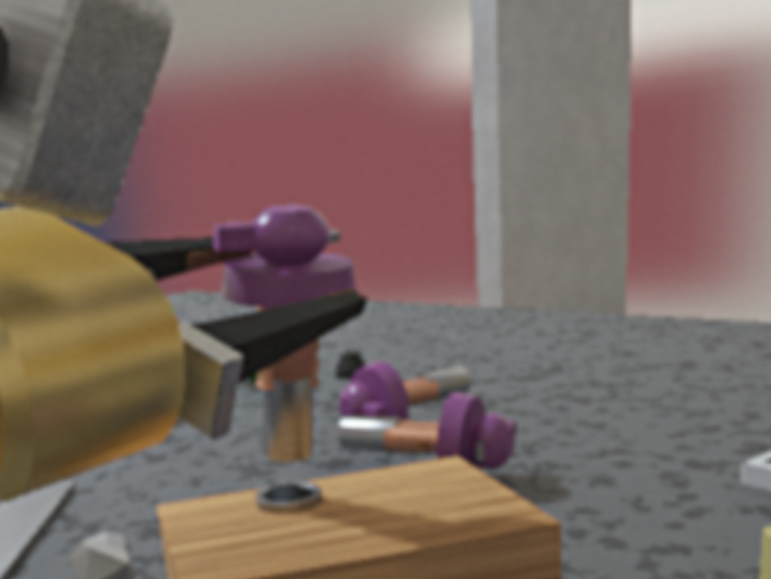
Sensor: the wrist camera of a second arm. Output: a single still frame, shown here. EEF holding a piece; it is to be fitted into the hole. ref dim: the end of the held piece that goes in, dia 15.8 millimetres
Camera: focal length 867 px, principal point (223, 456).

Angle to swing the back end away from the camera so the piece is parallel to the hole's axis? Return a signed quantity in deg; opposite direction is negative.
4.9
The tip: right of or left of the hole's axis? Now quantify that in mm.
Right, 1 mm
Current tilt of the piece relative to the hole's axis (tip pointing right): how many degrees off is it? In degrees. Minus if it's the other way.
-5.3
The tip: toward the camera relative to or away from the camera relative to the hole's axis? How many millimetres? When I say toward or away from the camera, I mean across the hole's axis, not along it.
Can't tell exactly from this view: probably between 3 mm toward and 10 mm away. I'd look again from closer, or from another side.
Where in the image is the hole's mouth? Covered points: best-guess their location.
(288, 492)
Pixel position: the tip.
(288, 453)
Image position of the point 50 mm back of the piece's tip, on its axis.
(288, 298)
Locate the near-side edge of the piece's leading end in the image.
(288, 462)
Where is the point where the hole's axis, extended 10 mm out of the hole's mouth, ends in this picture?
(285, 463)
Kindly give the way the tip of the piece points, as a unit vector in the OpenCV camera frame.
[0.02, 0.93, 0.37]
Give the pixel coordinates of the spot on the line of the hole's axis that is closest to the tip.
(284, 454)
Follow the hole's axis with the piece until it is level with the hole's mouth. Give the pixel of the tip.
(291, 491)
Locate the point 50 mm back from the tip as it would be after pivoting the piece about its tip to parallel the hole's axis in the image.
(273, 296)
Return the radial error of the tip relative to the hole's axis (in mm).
2 mm
